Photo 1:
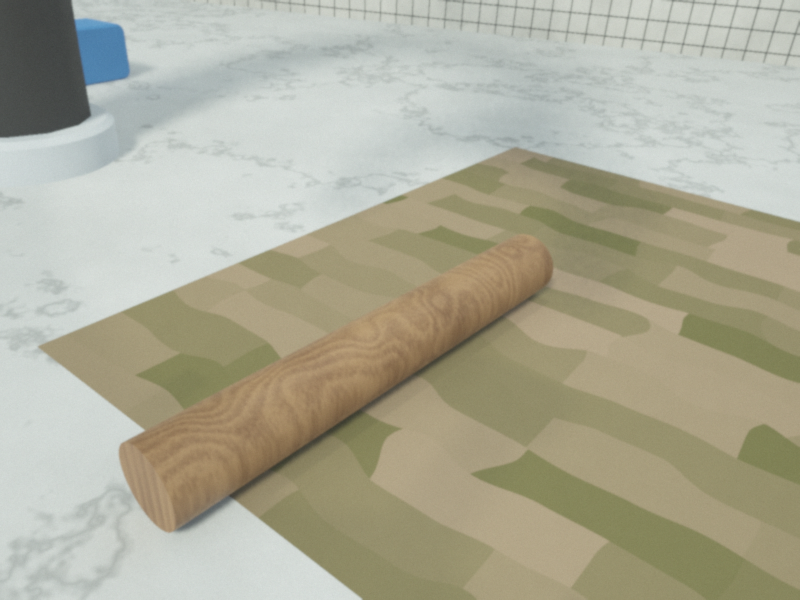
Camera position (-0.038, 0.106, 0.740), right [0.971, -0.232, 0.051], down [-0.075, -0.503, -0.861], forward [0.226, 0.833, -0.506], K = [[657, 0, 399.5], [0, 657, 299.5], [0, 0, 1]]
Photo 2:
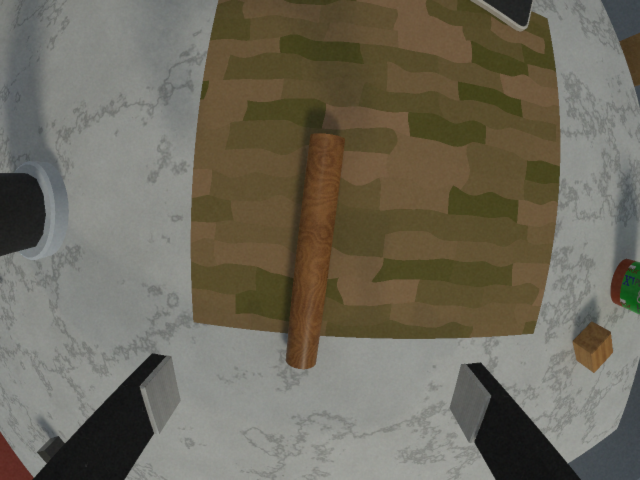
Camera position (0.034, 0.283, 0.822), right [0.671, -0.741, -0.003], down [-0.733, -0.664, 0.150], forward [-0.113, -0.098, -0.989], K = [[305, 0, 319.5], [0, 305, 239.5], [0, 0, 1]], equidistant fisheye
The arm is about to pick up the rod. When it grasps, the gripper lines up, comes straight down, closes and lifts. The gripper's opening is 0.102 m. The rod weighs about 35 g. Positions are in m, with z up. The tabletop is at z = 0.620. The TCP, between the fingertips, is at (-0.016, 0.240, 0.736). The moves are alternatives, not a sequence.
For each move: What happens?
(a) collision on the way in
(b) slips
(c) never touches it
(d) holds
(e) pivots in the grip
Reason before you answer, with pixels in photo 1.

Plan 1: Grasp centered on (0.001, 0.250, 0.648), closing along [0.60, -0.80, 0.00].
Open fingertips: (273, 253) and (573, 399)
Their height above the table: 0.028 m
Way in: clear.
Between the pads: nothing. They close 0.006 m short of it.
Answer: c

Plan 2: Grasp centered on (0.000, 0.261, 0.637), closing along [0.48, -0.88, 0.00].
Open fingertips: (286, 261) and (523, 418)
Their height above the table: 0.017 m
Way in: clear.
The fingers overlap it by 0.005 m from their tips.
They meet a corner or a slope.
That's too steep for friction to hold.
Answer: b
